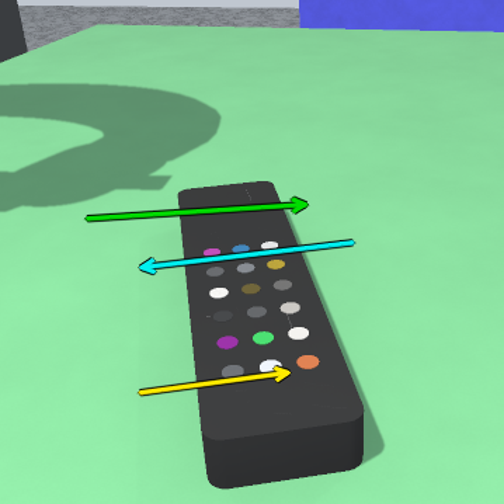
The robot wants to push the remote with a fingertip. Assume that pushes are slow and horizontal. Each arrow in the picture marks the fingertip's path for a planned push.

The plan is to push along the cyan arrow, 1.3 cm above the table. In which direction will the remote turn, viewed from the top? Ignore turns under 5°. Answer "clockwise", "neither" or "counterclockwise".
counterclockwise
